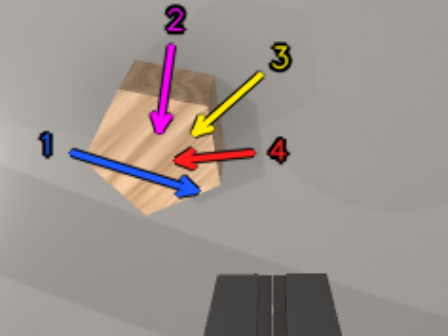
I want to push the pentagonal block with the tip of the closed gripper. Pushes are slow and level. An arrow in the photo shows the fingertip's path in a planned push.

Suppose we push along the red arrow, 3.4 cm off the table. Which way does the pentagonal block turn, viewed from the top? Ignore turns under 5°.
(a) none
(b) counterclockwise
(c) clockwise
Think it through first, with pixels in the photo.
The push goes from (252, 152) to (177, 160).
In the photo, it goes mostly left.
The center of mass is at (161, 134). Projected to the push's height, it's at (158, 144).
The push's line passes below the center of mass.
Pushing left, below the center of mass, turns it clockwise.
Answer: c
